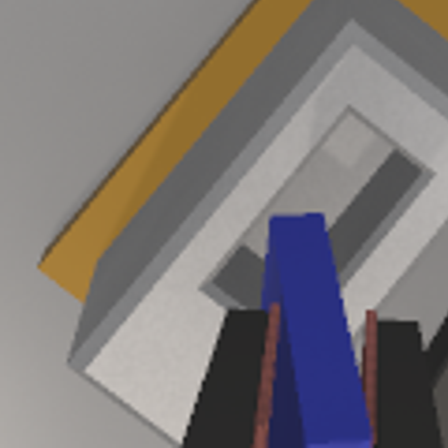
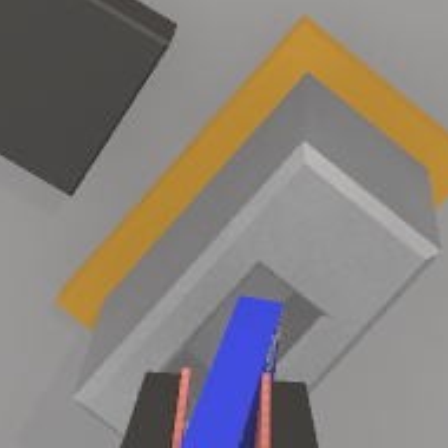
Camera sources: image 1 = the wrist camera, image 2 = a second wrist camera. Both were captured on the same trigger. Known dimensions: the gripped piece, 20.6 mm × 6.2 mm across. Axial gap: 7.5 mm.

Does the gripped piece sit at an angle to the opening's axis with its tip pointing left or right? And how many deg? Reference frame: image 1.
Left, 7°
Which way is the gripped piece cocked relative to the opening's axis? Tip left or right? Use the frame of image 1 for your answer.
Left
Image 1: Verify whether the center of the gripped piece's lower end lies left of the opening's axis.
Yes
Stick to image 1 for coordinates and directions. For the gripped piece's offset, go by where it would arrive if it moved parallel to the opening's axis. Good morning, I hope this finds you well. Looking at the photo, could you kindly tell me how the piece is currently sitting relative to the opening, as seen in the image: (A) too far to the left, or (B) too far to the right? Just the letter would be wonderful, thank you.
A
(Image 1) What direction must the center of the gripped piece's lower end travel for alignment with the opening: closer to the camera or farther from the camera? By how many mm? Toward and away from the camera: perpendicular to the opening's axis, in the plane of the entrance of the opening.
Closer, 3.8 mm
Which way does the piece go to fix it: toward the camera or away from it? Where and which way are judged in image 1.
Toward the camera, 3.8 mm.
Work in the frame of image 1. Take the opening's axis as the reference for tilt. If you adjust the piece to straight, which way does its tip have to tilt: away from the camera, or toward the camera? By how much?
Away from the camera, 5 degrees
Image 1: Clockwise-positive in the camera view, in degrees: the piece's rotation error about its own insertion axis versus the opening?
-34°
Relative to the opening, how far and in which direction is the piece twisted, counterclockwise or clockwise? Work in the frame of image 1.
It's twisted 34° counterclockwise.
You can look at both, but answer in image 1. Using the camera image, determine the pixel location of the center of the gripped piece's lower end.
x=287, y=296
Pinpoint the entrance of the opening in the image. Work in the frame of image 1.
x=317, y=230
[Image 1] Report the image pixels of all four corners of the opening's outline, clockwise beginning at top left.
x=349, y=116, x=424, y=175, x=285, y=345, x=210, y=286
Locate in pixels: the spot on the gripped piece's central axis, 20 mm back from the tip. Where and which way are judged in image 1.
x=307, y=418
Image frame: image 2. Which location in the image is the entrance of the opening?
x=233, y=357
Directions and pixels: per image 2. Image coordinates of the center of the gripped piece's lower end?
x=253, y=369
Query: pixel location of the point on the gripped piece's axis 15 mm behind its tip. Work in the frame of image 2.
x=231, y=436
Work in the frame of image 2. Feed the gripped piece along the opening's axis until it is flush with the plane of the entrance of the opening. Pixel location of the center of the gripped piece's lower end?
x=257, y=334
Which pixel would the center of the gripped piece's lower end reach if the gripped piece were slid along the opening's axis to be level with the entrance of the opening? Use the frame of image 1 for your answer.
x=289, y=262
